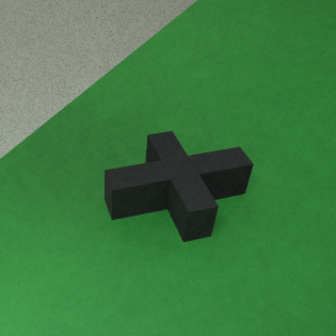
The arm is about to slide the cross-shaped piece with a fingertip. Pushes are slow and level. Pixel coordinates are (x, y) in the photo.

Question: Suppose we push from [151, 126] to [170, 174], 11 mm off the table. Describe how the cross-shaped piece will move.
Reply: It slides along with almost no turn.

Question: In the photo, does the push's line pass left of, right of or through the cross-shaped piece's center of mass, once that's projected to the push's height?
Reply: Through it

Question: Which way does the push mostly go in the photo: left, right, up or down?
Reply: down
